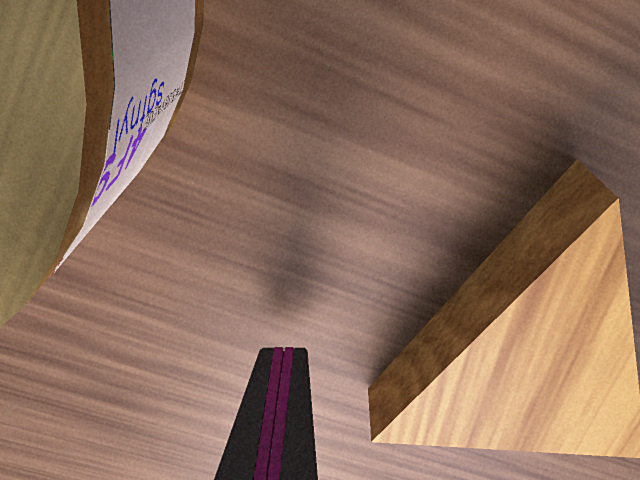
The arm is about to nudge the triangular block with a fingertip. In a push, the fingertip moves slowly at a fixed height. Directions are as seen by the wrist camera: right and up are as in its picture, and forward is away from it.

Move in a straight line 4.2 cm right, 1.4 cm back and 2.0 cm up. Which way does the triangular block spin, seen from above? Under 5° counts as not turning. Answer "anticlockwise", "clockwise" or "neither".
clockwise
